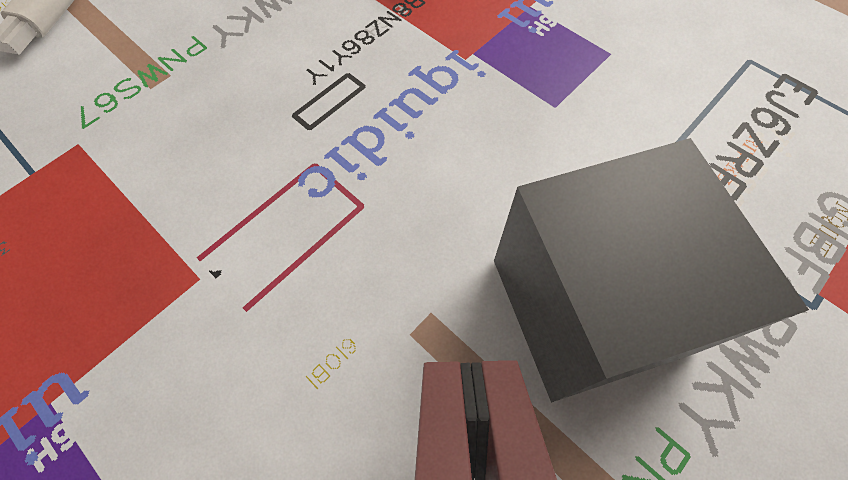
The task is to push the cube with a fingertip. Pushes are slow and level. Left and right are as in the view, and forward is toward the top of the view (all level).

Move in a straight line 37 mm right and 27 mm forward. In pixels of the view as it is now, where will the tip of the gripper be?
[596, 293]

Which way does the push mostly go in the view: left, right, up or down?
right

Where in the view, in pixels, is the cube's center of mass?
[615, 279]

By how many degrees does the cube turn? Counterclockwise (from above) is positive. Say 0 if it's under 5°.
0

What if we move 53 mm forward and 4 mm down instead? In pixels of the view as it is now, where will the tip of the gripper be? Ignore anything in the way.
[461, 218]
